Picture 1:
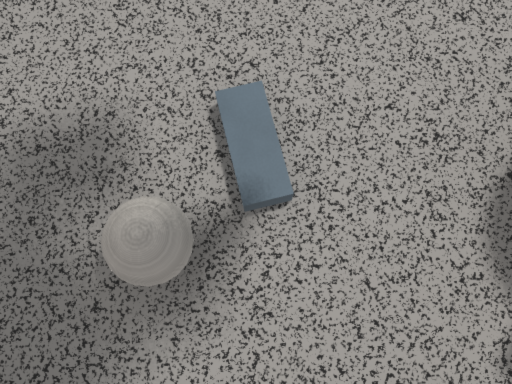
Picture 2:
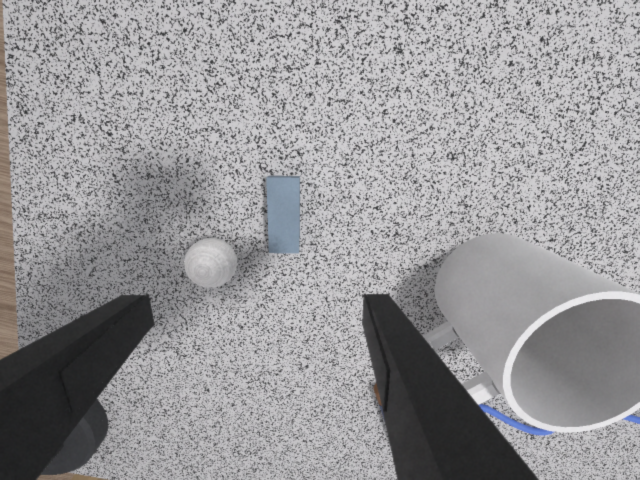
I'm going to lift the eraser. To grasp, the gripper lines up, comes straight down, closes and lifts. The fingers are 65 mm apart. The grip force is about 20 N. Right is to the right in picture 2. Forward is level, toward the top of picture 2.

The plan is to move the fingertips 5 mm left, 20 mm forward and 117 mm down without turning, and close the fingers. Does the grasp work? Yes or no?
Yes
